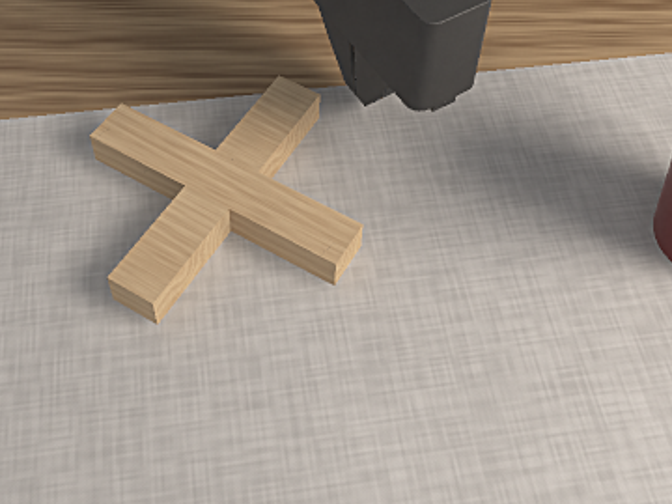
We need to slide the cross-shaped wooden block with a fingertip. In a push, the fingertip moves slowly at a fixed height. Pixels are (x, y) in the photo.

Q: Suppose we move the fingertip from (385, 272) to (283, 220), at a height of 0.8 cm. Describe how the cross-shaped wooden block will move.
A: It slides along with almost no turn.
